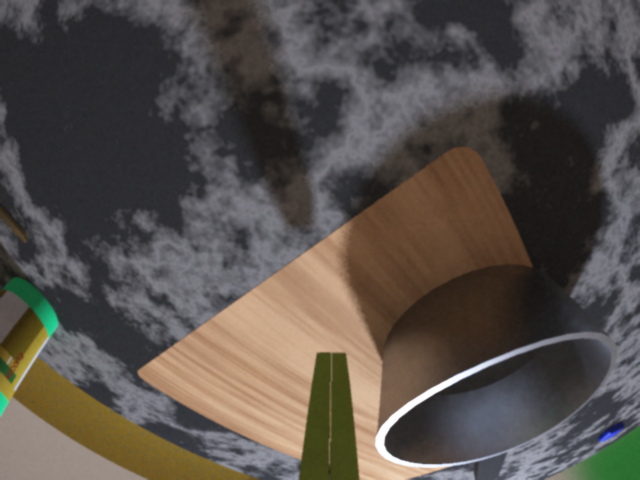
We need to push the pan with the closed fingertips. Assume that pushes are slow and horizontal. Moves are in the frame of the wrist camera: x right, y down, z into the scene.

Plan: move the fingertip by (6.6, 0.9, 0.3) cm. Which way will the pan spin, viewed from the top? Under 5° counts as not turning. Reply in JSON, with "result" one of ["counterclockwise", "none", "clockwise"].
{"result": "clockwise"}

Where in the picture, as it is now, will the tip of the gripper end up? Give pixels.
(476, 367)

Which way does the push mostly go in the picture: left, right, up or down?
right
